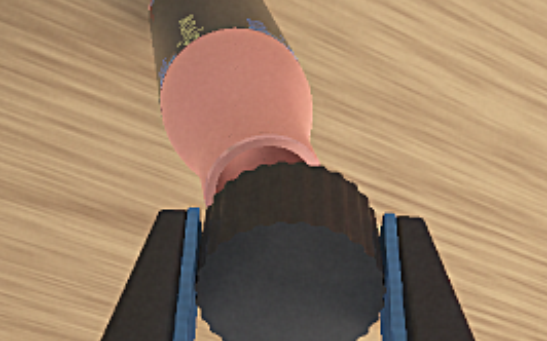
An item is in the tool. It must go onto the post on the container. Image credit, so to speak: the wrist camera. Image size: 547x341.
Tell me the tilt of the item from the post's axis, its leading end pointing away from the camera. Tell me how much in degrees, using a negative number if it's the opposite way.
-4

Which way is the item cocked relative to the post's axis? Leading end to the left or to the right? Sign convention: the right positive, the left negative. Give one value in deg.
+12

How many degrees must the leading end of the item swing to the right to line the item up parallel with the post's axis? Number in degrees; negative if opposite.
-12

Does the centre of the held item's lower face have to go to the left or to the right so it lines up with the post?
left

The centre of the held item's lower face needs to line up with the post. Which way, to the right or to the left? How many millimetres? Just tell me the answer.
left, 1 mm

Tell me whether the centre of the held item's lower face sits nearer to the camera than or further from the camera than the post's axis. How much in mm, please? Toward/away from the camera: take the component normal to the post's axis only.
0 mm

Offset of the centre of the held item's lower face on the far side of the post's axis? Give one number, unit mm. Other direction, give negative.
0

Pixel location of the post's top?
(265, 191)

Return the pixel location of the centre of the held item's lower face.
(290, 232)

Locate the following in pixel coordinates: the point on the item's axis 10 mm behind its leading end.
(290, 280)

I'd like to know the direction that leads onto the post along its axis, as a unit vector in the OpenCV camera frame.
[-0.17, -0.46, 0.87]

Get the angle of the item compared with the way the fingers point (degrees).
15°

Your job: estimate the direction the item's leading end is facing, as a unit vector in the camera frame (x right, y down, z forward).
[0.01, -0.58, 0.81]

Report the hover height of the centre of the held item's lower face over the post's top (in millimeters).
13 mm

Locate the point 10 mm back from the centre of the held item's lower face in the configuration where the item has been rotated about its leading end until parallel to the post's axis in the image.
(304, 271)

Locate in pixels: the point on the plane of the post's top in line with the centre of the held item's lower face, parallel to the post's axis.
(274, 190)
